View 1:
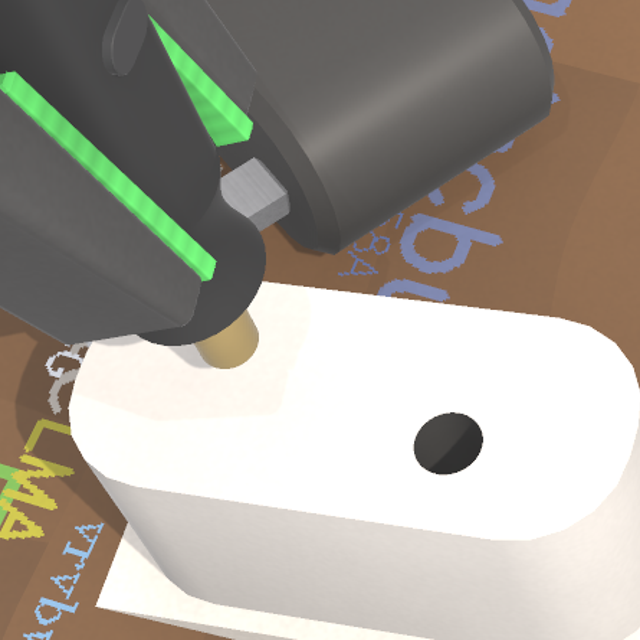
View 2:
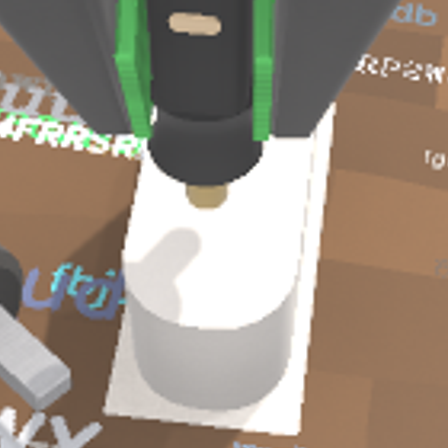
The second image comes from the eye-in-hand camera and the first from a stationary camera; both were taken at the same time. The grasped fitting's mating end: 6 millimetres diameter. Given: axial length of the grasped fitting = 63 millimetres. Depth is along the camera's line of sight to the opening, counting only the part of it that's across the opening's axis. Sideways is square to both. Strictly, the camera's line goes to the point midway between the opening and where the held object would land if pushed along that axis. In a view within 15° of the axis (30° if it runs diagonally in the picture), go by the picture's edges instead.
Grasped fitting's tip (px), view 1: (230, 343)
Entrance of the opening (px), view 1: (448, 443)
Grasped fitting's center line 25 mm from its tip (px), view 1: (148, 198)
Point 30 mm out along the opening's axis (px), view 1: (373, 273)
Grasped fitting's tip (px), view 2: (206, 193)
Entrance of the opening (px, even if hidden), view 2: (257, 95)
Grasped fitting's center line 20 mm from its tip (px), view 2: (204, 108)
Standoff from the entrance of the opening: 5.9 mm
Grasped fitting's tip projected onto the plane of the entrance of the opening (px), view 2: (207, 215)
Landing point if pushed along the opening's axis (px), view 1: (247, 375)
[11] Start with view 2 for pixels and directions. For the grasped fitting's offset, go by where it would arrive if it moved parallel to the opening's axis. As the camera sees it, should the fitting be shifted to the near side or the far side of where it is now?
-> the far side
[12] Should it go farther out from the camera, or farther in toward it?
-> Farther out from the camera, 21.8 mm.
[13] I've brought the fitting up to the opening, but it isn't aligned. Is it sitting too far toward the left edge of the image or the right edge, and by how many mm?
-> The left edge, 7.5 mm
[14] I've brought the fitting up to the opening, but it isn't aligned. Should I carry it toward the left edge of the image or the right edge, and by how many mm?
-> The right edge, 7.5 mm
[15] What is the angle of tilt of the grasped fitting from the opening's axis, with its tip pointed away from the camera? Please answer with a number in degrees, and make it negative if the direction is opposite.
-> 0
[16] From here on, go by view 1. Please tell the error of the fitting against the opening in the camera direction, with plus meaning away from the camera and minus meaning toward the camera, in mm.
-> +17.9 mm
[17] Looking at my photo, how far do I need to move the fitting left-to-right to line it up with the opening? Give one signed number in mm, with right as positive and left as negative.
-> +14.6 mm
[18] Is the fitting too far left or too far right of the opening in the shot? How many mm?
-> Left, 14.6 mm
